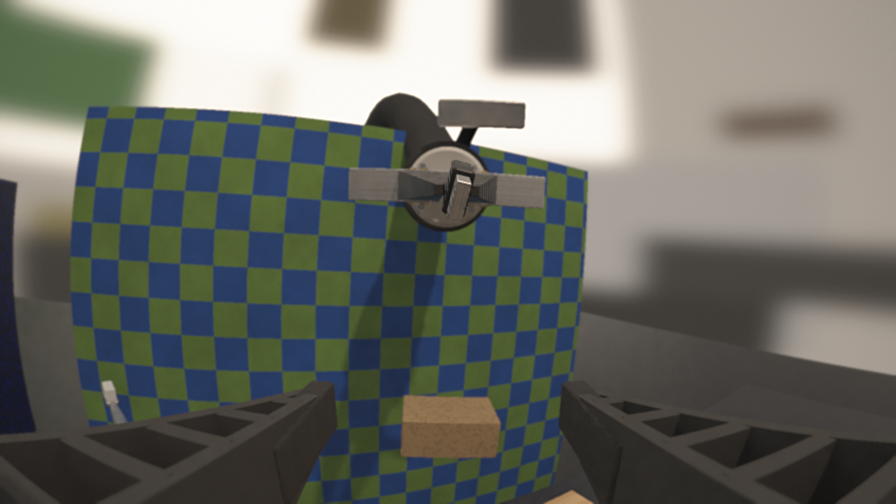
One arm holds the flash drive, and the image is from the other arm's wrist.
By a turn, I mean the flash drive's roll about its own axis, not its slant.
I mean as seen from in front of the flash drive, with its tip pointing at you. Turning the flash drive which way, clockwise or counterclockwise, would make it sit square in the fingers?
counterclockwise

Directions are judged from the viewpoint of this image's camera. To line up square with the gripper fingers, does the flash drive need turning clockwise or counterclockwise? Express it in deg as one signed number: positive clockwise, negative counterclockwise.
-11

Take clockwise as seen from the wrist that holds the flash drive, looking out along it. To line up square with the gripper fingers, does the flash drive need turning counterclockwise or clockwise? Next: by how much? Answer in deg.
clockwise, 11 deg

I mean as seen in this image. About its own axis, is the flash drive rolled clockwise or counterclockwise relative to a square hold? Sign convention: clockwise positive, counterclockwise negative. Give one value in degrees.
11
